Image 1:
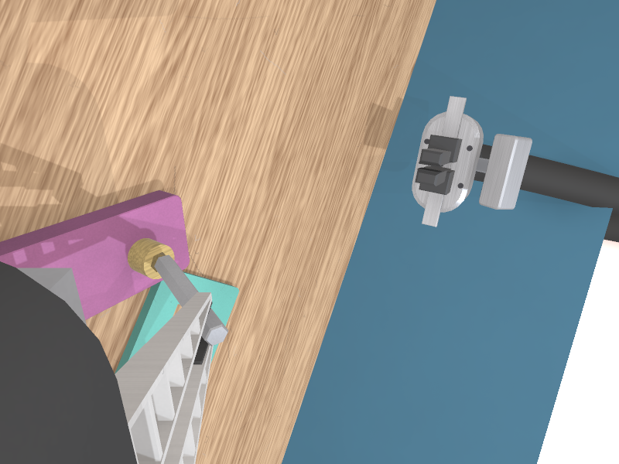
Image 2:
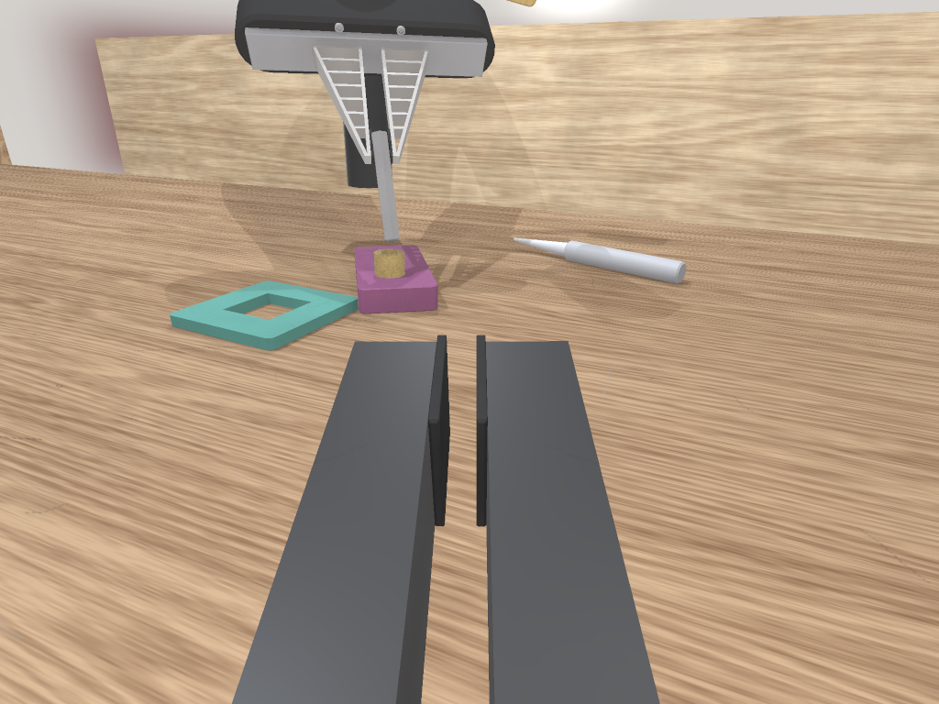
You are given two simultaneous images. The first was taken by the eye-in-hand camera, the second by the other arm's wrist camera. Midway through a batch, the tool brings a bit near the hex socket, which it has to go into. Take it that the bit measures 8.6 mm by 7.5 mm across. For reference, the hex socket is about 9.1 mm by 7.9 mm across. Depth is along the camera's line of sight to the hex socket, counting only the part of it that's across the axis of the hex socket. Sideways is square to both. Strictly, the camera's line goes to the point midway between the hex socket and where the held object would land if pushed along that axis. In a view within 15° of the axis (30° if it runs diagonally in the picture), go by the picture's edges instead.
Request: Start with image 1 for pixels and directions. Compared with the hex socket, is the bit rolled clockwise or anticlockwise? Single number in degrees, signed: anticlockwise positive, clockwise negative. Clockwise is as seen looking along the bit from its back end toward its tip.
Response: 0
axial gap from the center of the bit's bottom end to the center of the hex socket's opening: 5.5 mm
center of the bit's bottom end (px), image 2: (392, 240)
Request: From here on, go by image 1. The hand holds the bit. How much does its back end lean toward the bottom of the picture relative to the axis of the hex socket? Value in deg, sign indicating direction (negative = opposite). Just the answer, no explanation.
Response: +16
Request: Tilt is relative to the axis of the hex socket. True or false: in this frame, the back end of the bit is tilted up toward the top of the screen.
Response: False
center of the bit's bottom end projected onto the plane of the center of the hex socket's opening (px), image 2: (392, 251)
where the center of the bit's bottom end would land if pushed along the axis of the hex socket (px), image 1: (155, 259)
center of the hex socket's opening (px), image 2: (389, 252)
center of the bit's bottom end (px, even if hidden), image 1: (164, 263)
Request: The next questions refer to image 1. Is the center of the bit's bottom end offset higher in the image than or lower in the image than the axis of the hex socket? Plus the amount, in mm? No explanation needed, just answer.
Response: 0.3 mm higher
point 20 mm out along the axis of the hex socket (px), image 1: (190, 275)
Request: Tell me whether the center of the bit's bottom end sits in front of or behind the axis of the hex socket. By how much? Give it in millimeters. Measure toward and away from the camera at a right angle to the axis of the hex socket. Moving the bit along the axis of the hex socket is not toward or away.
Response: 2.4 mm in front
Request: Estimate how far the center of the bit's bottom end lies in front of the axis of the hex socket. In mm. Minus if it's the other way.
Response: +2.4
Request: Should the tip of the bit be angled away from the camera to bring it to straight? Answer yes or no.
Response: no
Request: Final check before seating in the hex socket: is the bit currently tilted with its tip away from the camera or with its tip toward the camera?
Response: It is tilted with its tip 12° away from the camera.
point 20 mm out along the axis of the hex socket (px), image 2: (387, 212)
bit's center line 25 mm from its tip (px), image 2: (386, 190)
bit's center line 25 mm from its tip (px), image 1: (186, 293)
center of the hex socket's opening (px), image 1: (159, 262)
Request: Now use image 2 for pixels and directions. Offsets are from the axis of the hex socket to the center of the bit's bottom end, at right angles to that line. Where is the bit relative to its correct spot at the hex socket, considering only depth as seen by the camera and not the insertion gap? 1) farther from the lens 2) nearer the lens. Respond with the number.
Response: 1
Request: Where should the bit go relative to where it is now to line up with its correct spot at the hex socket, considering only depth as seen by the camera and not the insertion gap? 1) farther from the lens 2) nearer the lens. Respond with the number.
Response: 2
